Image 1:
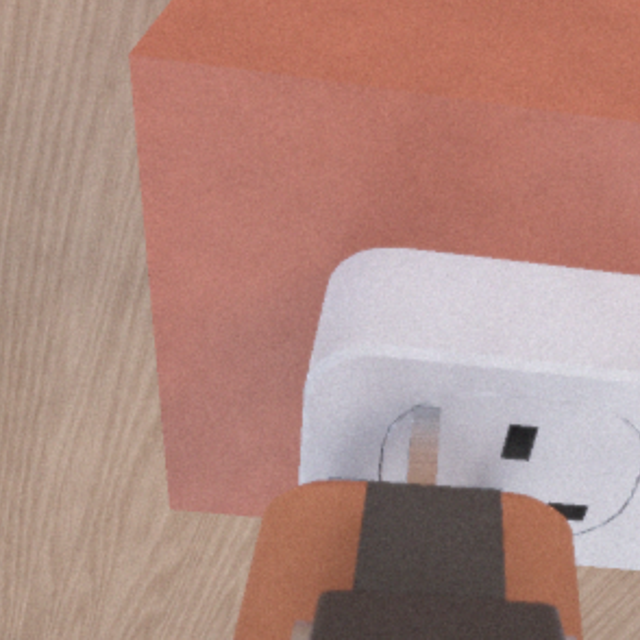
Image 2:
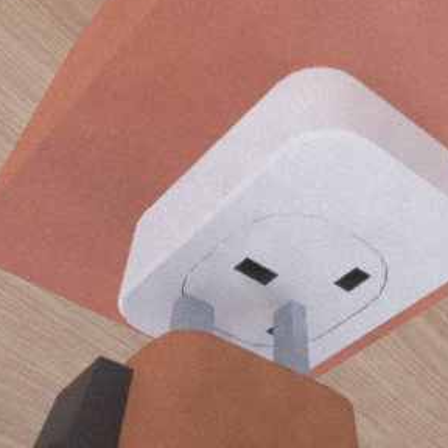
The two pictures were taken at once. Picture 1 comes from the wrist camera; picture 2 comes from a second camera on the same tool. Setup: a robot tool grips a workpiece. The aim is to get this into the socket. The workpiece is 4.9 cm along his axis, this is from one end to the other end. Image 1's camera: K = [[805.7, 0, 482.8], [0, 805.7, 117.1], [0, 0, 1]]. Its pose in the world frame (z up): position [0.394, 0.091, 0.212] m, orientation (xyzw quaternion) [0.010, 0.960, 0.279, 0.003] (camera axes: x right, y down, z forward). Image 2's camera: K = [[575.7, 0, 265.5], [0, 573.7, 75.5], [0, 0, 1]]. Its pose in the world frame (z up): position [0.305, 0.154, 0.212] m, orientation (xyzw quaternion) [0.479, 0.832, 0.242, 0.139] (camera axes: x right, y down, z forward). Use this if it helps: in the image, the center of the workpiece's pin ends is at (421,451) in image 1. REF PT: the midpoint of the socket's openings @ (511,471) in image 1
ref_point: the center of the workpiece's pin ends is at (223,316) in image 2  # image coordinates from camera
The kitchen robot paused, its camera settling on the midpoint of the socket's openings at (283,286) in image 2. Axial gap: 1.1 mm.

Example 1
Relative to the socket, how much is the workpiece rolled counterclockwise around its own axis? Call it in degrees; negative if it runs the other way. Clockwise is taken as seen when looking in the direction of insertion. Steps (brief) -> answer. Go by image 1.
Across its tip, its midline runs from (329,445) to (511,458)
Matched to the socket, that would run from (329,443) to (510,460)
So it's rolled about 2° counterclockwise
Answer: 2

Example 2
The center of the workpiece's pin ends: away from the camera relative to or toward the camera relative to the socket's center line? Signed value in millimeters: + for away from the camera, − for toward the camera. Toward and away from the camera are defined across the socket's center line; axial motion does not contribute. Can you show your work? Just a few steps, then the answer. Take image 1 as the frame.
Image 1: tip at (421,451), socket at (511,471)
Image 2: tip at (223,316), socket at (283,286)
Let g be the gap along the axis, d the offset away from image 1's camera, and s the offset to the right in image 1
s ≈ -14.3 mm
In image 1 it looks -3.1 mm out along the axis: 0.83 g + 0.56 d + 0.03 s = -3.1
In image 2 it looks -13.3 mm across the axis (right is positive): 0.82 d + 0.57 s = -13.3
Solving: g = 1.0 mm, d = -6.3 mm
Answer: -6.3
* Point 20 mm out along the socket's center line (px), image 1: (515,601)
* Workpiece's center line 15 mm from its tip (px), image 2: (218,384)
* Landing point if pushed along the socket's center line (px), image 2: (223,312)
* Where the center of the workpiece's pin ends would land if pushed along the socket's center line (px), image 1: (421,445)
